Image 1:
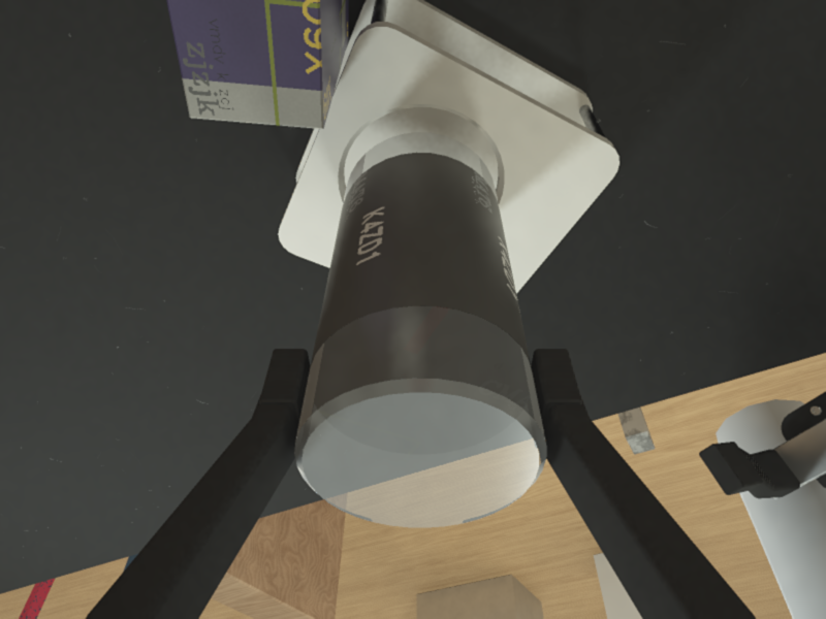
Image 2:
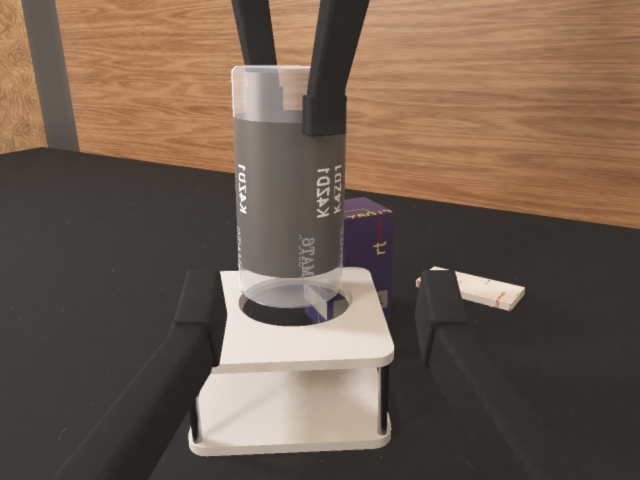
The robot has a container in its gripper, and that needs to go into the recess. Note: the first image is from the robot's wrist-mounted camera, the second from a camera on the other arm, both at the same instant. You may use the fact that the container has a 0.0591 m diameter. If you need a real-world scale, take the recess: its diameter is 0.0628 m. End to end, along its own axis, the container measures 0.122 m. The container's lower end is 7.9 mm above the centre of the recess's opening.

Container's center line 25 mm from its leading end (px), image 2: (290, 246)

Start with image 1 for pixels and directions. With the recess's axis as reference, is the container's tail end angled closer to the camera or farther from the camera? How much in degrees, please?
2° closer

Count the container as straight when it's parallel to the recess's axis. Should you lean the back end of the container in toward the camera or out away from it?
away
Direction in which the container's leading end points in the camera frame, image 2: [-0.01, 0.95, 0.32]
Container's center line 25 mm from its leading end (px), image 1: (420, 237)
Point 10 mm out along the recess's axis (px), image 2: (295, 283)
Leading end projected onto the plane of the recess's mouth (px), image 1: (420, 191)
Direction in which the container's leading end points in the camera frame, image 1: [0.00, -0.66, 0.75]
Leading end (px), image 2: (291, 287)
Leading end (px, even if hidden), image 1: (420, 201)
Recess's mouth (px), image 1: (421, 185)
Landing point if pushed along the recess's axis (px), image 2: (291, 299)
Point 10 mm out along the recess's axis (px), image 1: (421, 198)

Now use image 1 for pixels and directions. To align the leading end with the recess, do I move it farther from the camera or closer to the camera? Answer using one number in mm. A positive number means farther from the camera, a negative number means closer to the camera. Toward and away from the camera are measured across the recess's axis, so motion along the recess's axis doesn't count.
-2.7

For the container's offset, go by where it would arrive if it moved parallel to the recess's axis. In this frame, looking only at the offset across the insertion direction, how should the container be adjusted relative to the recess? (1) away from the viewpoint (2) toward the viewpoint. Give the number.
2
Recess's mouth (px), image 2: (295, 298)

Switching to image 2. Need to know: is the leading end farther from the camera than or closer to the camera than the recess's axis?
Closer

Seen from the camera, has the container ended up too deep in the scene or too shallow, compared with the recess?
Too shallow
